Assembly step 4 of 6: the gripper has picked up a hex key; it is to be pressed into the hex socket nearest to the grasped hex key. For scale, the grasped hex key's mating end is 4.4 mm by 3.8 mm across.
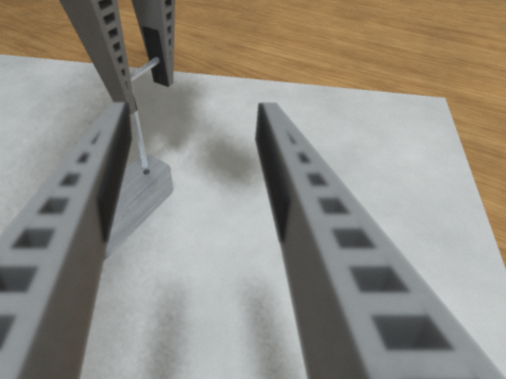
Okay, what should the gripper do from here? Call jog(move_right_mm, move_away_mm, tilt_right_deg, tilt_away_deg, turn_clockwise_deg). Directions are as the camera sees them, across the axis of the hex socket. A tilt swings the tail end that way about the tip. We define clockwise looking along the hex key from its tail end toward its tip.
jog(0.0, 0.2, 0, 0, 0)
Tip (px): (145, 166)
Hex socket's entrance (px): (146, 171)
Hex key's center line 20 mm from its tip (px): (141, 146)
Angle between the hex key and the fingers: 4.4°
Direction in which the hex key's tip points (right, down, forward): [0.06, 0.78, 0.62]
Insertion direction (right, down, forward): [0.06, 0.79, 0.62]
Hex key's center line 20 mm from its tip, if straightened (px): (141, 146)
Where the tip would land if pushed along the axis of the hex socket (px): (146, 172)
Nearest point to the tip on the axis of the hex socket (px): (145, 166)
